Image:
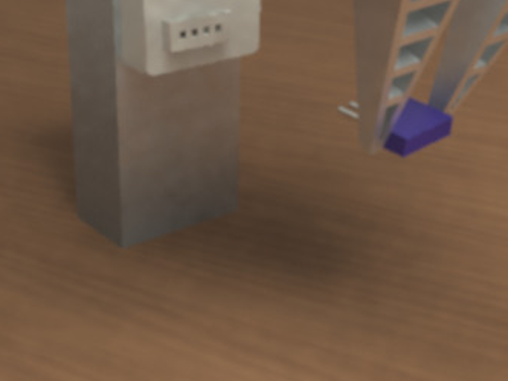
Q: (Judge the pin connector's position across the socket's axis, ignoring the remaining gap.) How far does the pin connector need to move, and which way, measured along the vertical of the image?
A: 2.6 mm toward the top

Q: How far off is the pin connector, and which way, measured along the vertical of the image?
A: 2.6 mm toward the bottom

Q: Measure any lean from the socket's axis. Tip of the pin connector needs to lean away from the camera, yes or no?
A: Yes

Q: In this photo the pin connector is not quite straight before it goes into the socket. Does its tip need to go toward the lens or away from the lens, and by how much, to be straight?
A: Away from the lens, 7°

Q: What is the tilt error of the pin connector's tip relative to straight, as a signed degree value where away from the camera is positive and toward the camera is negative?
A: -7°

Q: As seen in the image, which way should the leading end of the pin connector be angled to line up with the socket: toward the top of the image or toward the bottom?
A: bottom

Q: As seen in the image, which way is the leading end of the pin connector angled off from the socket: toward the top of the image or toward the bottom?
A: top

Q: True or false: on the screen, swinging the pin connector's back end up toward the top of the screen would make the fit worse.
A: False
